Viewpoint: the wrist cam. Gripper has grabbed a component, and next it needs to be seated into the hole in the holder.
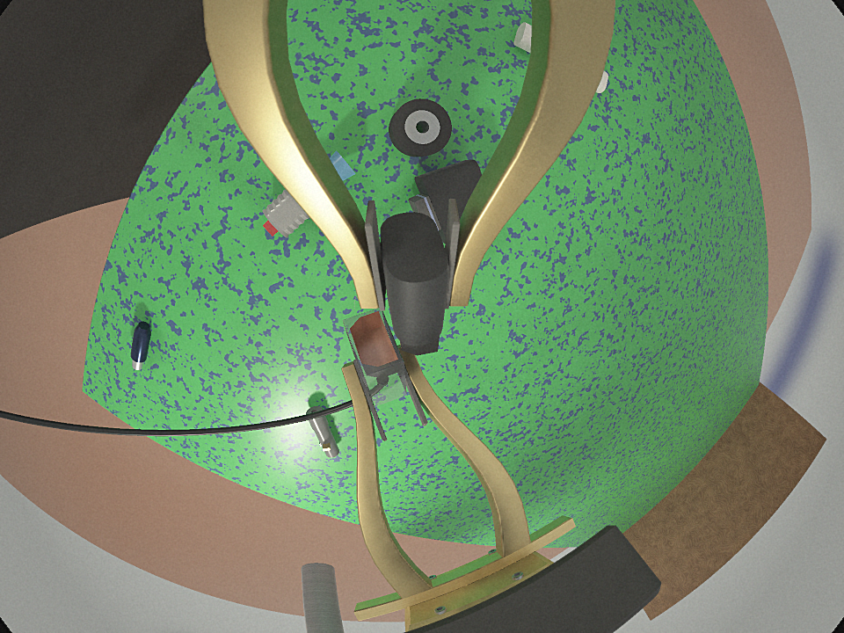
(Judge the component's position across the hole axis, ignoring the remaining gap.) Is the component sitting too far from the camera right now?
Yes
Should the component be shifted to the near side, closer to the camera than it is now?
Yes
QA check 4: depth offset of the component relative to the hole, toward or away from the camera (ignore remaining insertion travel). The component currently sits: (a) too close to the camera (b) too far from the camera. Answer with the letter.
b
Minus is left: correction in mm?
-18 mm
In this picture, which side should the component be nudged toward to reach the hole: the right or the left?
It should be nudged toward the left.
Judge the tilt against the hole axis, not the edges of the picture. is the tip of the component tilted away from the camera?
no
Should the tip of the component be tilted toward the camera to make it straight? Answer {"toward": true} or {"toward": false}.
{"toward": false}
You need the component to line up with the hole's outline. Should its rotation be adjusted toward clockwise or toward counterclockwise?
It should be adjusted toward counterclockwise.
